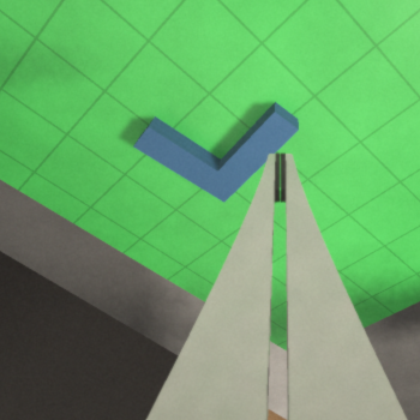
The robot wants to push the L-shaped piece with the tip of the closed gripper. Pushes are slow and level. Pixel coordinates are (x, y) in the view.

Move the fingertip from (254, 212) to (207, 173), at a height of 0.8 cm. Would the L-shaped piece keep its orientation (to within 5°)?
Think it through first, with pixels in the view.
In the view, it goes mostly left.
The center of mass is at (220, 154).
The push's line passes below the center of mass.
Pushing left, below the center of mass, turns it clockwise.
Answer: No
